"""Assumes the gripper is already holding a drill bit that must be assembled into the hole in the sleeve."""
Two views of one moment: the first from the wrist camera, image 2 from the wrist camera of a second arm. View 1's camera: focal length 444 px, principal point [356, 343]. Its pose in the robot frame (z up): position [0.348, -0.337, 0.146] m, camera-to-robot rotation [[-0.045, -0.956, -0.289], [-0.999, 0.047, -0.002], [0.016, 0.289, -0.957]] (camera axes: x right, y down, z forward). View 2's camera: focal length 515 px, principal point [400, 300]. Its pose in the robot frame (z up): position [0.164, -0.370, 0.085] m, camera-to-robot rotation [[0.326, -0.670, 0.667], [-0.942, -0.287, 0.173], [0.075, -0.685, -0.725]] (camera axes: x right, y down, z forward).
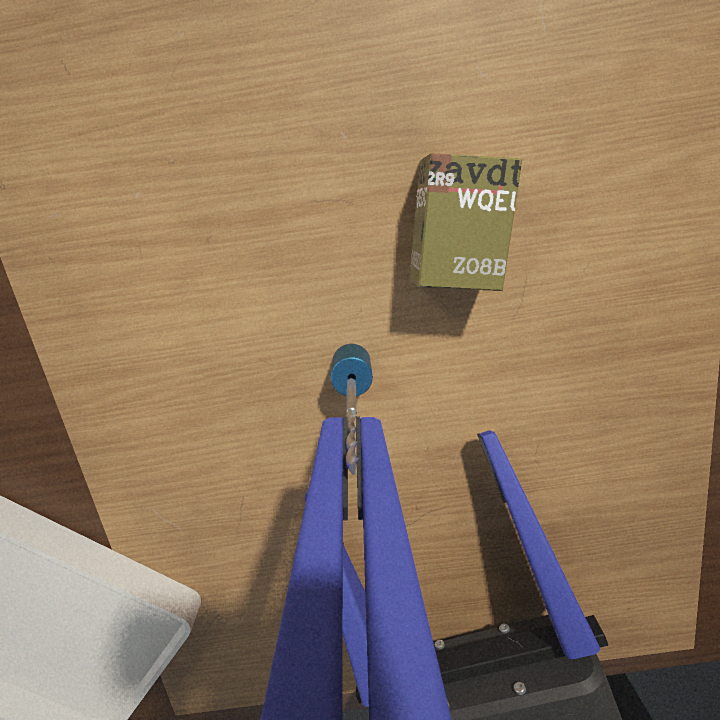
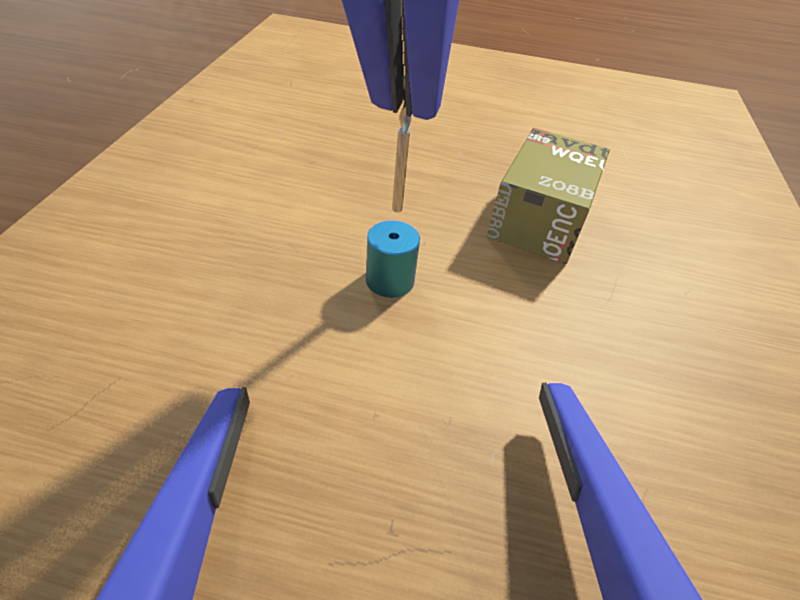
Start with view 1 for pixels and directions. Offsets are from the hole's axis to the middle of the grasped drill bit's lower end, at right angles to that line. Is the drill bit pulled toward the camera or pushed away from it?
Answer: pulled
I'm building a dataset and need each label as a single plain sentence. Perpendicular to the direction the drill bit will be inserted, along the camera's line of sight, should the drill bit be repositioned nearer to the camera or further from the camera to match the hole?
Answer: It should be repositioned further from the camera.
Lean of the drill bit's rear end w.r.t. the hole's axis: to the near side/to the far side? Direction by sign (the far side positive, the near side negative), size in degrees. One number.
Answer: 0
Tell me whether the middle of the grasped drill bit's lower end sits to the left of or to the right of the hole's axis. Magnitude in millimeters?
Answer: Left, 0.2 mm
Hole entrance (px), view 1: [351, 377]
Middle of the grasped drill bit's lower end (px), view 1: [351, 382]
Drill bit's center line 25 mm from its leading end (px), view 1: [351, 411]
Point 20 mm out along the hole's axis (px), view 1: [352, 398]
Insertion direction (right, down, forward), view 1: [-0.02, -0.29, 0.96]
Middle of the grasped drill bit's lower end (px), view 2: [397, 209]
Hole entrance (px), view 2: [393, 236]
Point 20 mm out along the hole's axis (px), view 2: [398, 181]
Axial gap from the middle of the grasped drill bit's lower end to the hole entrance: 8.9 mm
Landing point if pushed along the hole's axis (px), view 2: [395, 232]
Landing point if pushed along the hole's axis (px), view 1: [351, 373]
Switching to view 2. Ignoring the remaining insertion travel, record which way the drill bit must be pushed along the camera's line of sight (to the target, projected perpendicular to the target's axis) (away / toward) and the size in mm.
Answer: Toward, 1.7 mm
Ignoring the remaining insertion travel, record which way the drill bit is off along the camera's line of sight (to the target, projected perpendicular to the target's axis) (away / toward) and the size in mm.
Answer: Away, 1.7 mm
